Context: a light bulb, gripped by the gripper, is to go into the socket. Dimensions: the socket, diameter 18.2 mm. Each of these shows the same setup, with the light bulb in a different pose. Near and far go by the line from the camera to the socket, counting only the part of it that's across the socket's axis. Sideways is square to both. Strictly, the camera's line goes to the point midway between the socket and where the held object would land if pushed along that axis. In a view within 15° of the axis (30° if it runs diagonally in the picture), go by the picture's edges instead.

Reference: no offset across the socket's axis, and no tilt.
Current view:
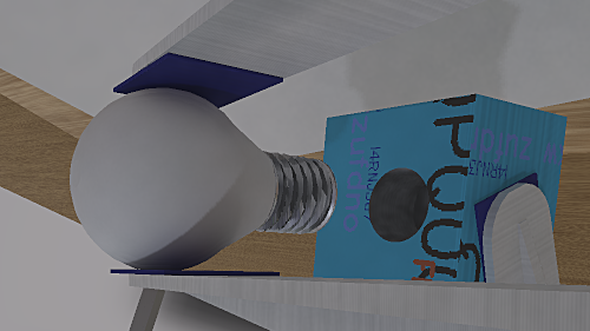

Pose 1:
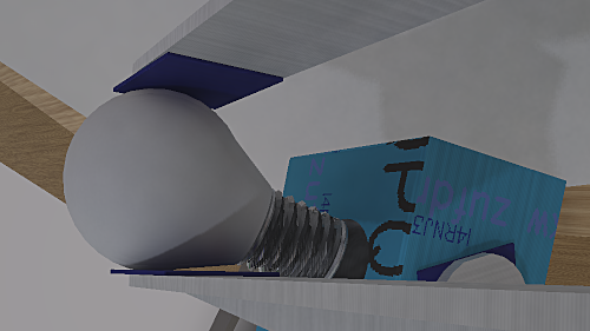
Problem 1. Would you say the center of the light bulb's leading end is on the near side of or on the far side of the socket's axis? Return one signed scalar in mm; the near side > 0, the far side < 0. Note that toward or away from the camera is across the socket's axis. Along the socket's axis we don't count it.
0.4
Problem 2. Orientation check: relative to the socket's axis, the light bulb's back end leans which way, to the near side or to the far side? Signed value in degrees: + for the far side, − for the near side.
14
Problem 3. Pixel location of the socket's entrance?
(338, 262)

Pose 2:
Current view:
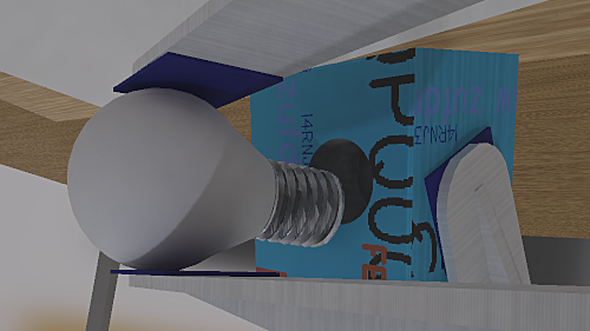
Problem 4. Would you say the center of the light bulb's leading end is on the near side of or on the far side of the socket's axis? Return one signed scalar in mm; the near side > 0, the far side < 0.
-3.2
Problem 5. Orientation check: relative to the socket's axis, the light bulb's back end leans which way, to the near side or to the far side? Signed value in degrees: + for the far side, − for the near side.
10
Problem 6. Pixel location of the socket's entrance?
(338, 181)

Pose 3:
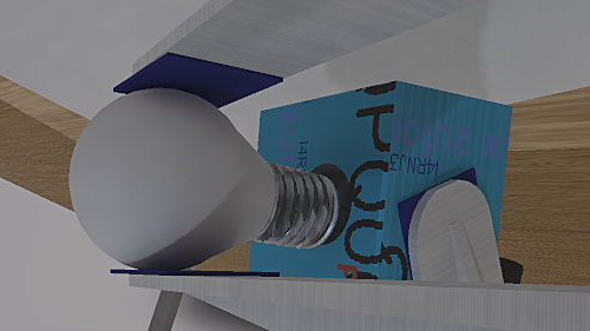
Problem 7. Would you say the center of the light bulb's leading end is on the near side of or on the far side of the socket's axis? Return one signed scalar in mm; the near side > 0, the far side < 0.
1.3
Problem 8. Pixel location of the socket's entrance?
(322, 204)

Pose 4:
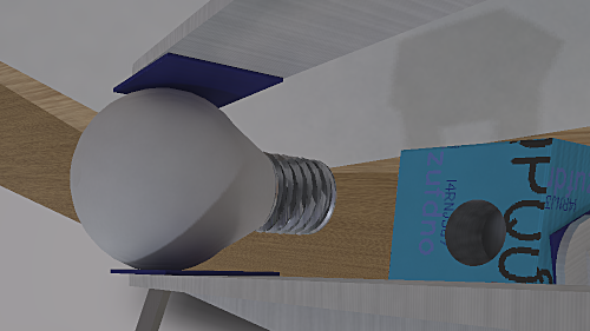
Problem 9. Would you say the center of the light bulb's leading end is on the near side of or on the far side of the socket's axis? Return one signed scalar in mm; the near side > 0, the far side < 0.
0.4
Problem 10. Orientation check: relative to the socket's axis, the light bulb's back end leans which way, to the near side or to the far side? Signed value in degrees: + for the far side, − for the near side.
0
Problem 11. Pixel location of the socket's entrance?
(474, 232)

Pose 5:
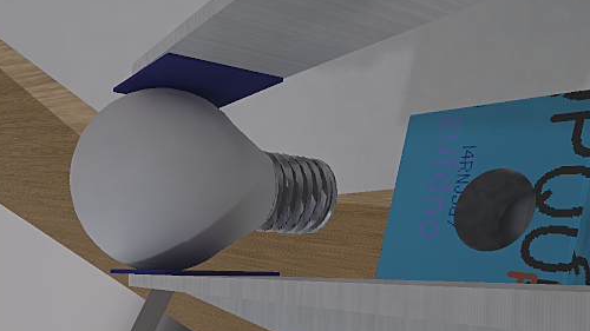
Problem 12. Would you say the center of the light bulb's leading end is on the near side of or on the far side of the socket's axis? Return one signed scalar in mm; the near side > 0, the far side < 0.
-20.8
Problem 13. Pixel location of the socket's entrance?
(492, 209)

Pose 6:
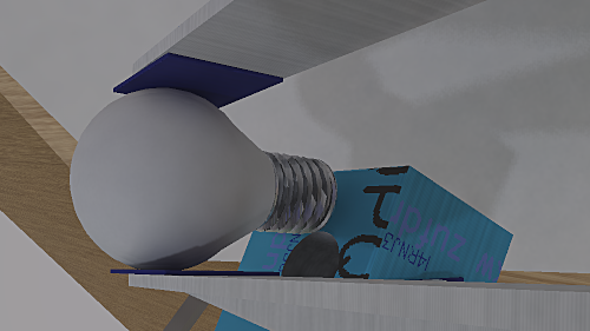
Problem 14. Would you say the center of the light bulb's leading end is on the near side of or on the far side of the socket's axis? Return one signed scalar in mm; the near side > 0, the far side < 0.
-5.8
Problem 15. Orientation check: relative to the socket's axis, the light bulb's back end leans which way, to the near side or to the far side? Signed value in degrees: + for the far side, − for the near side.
-9
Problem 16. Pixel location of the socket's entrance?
(308, 269)

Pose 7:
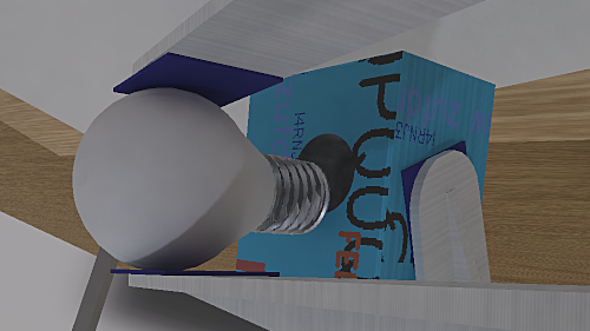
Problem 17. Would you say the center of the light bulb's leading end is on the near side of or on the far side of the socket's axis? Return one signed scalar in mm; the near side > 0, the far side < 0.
-0.8
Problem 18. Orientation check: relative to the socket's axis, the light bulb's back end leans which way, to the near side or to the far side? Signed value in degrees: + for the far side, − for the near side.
0
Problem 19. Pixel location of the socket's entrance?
(322, 173)
